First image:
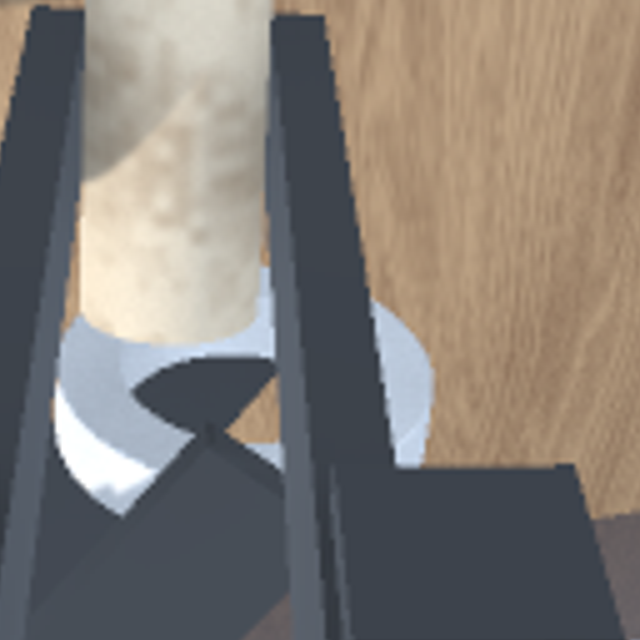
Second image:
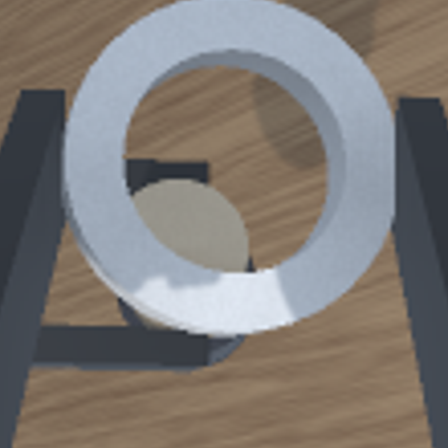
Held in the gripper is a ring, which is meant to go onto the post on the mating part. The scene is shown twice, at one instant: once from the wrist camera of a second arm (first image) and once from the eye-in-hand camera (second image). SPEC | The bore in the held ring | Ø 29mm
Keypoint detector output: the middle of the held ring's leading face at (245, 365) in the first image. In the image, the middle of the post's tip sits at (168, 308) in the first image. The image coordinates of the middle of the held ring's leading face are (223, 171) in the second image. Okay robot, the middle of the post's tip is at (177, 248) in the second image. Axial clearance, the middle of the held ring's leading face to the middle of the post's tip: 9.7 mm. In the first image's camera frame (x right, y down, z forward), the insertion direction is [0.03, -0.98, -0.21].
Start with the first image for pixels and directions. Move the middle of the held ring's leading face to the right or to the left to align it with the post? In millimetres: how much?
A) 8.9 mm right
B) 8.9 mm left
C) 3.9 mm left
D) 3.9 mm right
B
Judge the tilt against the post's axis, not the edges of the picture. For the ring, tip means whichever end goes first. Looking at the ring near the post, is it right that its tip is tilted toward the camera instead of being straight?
Yes
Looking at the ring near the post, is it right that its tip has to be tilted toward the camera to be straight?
No
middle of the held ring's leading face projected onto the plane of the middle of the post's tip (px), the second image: (223, 184)
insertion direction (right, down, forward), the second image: [0.01, 0.27, 0.96]
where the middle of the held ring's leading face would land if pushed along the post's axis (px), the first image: (249, 288)
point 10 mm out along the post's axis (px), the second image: (175, 238)
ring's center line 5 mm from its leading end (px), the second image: (230, 165)
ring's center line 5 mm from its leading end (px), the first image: (242, 399)
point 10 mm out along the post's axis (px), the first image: (166, 389)
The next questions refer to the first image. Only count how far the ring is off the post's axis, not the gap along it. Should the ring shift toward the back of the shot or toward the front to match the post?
Toward the front
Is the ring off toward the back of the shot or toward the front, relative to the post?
Toward the back
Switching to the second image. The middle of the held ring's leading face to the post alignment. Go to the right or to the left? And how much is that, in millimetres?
left, 6.3 mm
